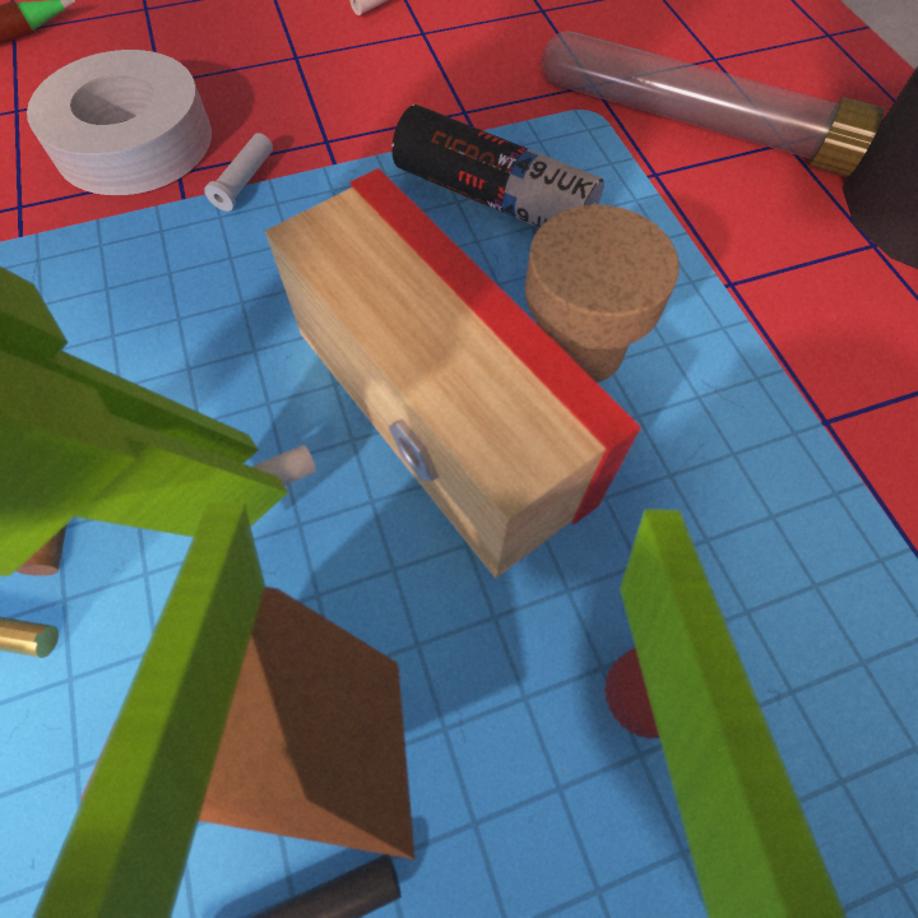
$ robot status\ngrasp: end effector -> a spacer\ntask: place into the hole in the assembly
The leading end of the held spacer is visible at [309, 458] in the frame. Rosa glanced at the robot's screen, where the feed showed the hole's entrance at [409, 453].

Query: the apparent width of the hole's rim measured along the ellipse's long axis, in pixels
37 px
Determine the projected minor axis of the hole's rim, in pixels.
8 px
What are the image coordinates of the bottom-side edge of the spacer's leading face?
[315, 472]
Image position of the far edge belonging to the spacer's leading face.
[307, 460]
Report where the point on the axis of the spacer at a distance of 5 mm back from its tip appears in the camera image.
[291, 466]
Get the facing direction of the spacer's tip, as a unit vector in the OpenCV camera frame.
[0.85, -0.40, 0.36]
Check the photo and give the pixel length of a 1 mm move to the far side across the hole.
0.9
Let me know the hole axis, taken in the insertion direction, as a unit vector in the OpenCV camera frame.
[0.80, -0.54, 0.27]
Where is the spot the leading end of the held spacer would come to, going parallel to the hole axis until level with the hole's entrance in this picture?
[372, 419]
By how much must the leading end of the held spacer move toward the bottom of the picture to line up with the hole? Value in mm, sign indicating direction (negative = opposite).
12.1
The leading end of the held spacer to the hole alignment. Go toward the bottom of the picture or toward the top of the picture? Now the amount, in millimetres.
down, 12.1 mm
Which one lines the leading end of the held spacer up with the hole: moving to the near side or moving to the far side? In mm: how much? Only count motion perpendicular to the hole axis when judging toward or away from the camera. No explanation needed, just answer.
near side, 15.7 mm
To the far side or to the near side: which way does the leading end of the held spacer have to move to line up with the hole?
near side
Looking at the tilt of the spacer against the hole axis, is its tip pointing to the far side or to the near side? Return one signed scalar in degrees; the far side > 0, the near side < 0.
4
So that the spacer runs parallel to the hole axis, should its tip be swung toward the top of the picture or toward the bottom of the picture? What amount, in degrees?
up, 9°
